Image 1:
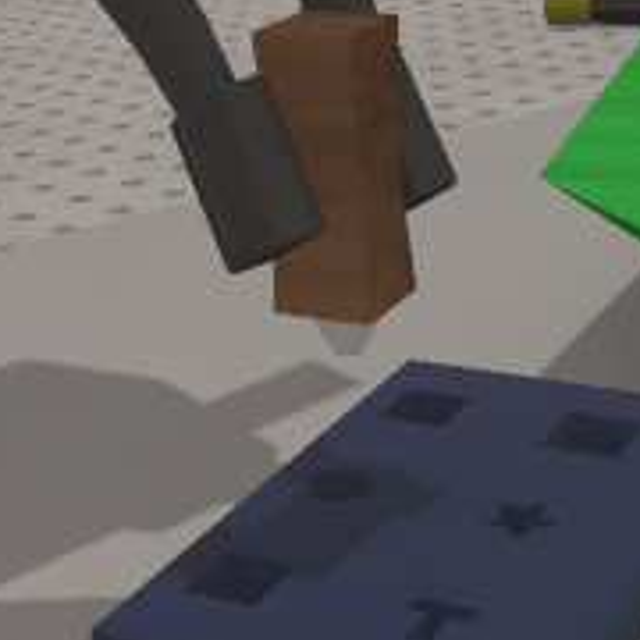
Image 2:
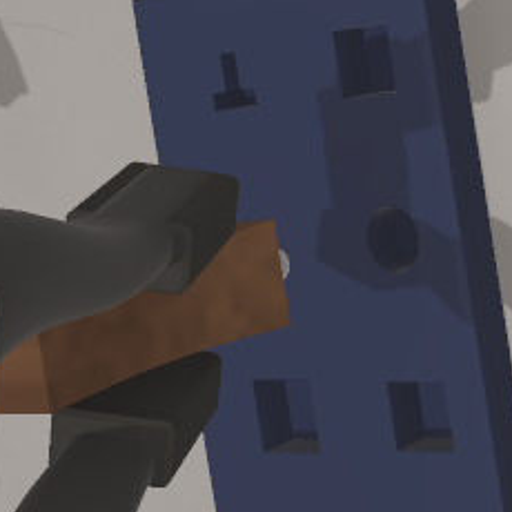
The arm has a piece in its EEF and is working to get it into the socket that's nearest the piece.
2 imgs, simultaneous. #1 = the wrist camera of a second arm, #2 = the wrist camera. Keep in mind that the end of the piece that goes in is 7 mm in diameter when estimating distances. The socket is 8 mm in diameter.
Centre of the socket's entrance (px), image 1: [341, 484]
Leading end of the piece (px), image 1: [349, 350]
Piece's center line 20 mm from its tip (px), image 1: [336, 172]
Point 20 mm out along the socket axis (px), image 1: [328, 313]
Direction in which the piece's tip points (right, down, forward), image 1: [0.07, 0.99, 0.14]
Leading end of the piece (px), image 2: [278, 263]
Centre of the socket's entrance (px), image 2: [392, 240]
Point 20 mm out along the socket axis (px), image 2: [275, 277]
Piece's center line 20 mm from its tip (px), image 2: [138, 307]
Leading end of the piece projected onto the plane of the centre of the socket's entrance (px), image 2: [372, 234]
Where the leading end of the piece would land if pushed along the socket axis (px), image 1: [360, 492]
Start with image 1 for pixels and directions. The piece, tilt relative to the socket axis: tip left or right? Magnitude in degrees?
0.0 deg
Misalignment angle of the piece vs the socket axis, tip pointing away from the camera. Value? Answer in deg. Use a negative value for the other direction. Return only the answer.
0.0
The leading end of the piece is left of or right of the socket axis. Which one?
Right
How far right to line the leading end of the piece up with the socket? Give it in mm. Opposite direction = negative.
-2.0
